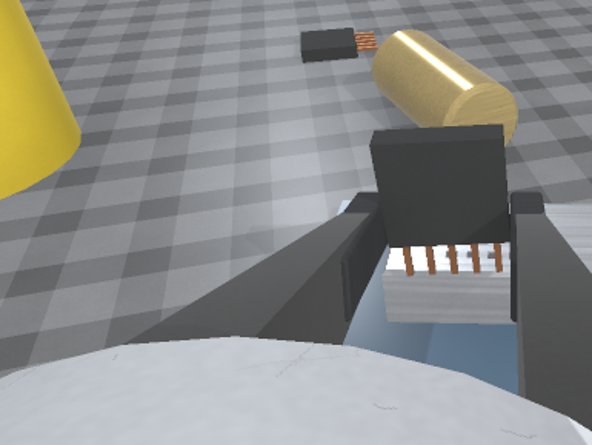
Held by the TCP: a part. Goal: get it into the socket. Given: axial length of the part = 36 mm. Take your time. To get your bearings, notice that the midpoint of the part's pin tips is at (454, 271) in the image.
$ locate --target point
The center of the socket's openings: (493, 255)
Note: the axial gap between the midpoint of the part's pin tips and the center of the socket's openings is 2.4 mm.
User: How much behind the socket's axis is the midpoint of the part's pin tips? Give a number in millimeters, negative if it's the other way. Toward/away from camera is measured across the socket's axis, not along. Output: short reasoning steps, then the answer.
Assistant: Tip at (454, 271), socket at (493, 255)
Gap along the axis ≈ 2.4 mm
Pushed straight in, it lands at (455, 280)
Its miss has a component of 23.9 px toward the viewer
Scale that way ≈ 2.66 px/mm
Offset = 23.9 / 2.66 = 9.0 mm
So: -9.0
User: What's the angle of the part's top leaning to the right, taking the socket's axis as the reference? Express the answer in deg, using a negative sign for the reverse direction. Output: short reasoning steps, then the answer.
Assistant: Tip at (454, 271)
30 mm back along its center line: (440, 157)
If it were straight, that would be at (449, 157)
The difference has a component of 9.0 px to the left
At about 4.91 px/mm, that's 9.0 / 4.91 = 1.8 mm
Its top leans asin(1.8 / 30) = 3° that way, so its tip points to the right
So: -3
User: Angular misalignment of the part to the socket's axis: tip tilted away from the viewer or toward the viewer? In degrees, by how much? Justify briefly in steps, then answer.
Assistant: If it were straight, the part would be seen about 51° from end-on
It's seen about 51° from end-on
Its top leans 51 - 51 = 0°
So: 0 degrees
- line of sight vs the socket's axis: 52 degrees
